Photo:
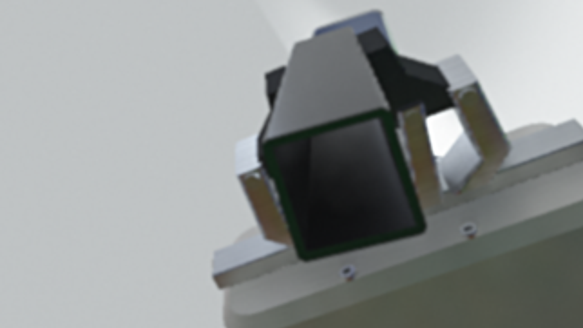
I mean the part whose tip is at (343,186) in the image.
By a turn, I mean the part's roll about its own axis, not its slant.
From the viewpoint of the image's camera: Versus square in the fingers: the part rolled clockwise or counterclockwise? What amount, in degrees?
6 degrees clockwise
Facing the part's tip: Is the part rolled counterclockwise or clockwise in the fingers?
clockwise
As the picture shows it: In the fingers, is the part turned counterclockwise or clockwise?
clockwise
